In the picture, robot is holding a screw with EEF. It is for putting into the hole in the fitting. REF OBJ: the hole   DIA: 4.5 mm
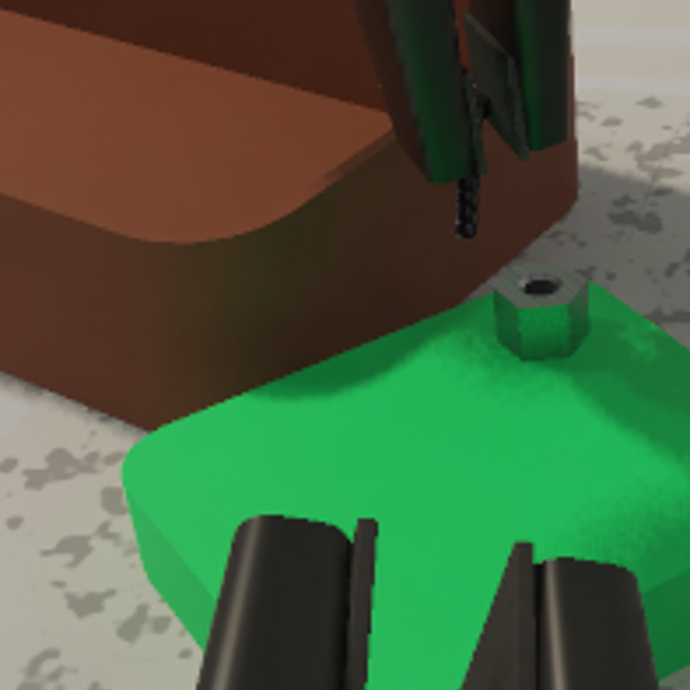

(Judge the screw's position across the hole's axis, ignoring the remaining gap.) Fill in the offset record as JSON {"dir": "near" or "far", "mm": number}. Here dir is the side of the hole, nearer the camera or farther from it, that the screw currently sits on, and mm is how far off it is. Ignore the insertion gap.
{"dir": "far", "mm": 6}
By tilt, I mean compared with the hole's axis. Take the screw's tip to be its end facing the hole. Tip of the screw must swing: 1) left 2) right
2
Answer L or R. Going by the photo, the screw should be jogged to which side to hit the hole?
R
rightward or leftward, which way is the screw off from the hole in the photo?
leftward
